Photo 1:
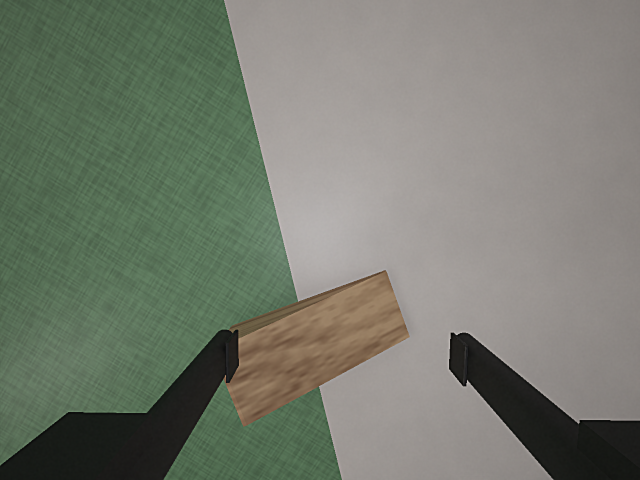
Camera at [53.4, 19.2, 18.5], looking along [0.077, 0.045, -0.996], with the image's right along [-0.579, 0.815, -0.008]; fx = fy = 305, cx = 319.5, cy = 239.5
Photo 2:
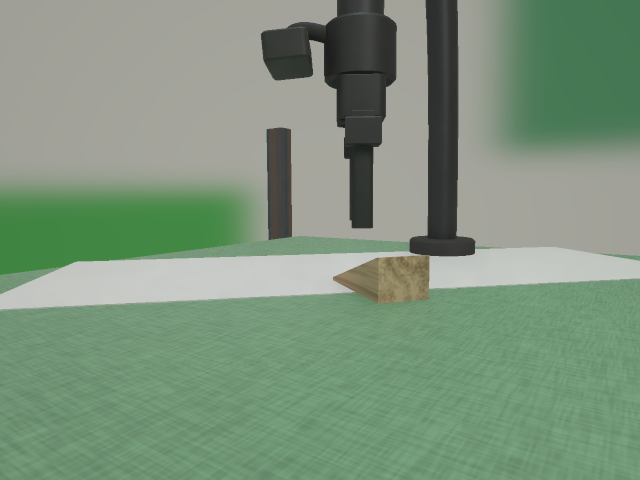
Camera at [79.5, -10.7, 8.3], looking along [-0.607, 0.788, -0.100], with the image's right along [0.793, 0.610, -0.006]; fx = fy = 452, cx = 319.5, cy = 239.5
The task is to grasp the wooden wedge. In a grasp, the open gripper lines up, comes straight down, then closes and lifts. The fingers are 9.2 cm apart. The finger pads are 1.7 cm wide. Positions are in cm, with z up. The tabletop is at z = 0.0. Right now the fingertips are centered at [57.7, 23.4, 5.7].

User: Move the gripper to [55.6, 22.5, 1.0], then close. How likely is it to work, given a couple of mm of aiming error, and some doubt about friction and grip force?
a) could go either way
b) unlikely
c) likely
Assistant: b

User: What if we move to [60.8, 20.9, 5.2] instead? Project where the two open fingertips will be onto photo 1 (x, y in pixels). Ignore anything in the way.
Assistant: [158, 365] and [359, 368]
